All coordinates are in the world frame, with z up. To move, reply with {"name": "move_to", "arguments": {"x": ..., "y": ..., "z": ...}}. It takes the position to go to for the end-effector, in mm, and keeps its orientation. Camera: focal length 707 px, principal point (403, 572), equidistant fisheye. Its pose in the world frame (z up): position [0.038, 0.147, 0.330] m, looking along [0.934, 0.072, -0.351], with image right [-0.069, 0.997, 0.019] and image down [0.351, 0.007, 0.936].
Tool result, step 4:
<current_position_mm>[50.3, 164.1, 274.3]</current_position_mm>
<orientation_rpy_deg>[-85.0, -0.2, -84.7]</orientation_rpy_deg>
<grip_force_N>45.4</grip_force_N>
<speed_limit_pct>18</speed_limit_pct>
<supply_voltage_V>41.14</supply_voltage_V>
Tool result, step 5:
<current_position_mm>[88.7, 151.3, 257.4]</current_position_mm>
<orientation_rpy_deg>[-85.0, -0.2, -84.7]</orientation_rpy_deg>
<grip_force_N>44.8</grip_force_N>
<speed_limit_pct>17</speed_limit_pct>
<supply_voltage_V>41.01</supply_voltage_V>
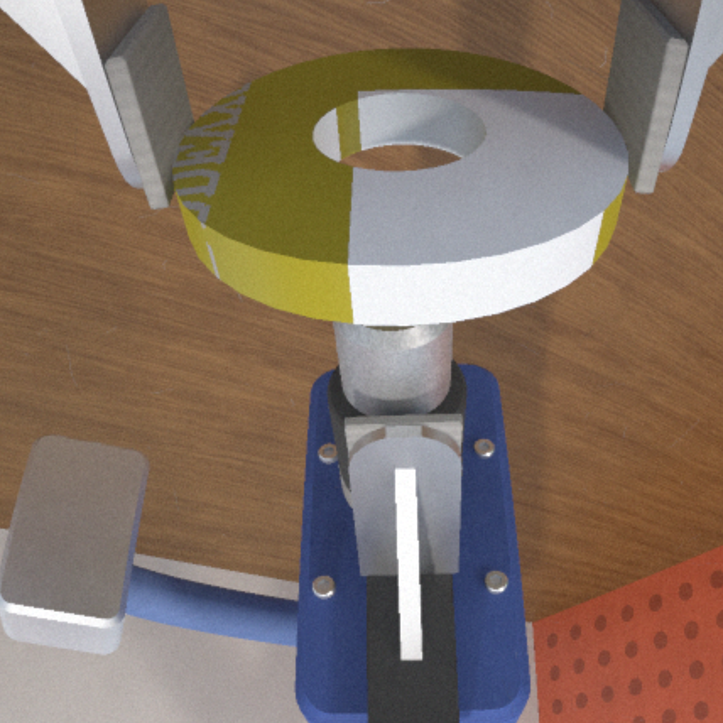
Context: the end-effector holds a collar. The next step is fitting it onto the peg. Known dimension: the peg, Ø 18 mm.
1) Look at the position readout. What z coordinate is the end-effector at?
257.4 mm

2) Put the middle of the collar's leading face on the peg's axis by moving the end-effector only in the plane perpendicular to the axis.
{"name": "move_to", "arguments": {"x": 89.1, "y": 149.5, "z": 255.1}}

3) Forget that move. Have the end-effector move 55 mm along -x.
{"name": "move_to", "arguments": {"x": 33.7, "y": 151.3, "z": 257.4}}
